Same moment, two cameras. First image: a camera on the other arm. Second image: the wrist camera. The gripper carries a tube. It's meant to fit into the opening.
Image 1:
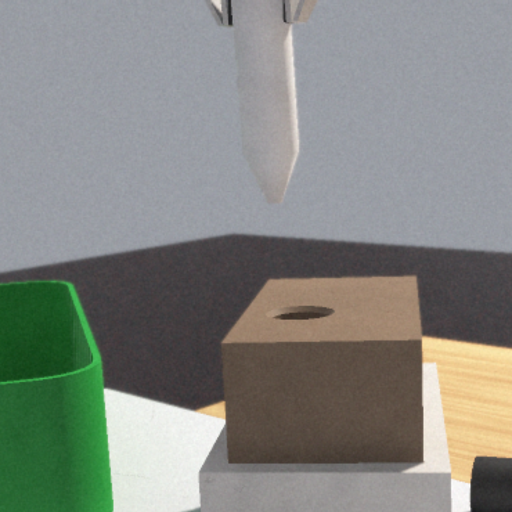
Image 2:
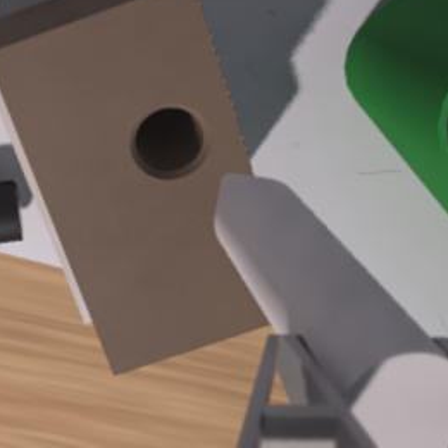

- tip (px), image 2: (230, 182)
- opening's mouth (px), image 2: (170, 142)

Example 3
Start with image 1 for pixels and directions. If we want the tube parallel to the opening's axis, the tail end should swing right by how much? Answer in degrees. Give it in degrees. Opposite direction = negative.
2

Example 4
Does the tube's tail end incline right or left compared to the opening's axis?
left

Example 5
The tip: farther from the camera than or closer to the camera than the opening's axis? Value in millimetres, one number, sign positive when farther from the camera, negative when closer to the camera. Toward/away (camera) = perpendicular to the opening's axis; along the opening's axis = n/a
-3.0

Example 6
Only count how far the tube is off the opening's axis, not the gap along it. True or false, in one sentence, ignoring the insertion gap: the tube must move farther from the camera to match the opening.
True, it must move farther from the camera.
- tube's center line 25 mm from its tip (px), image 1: (268, 109)
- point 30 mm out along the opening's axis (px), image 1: (296, 206)
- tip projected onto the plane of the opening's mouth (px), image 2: (188, 121)
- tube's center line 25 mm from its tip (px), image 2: (285, 254)
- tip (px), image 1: (274, 202)
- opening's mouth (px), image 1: (300, 312)
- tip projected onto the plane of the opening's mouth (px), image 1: (279, 315)
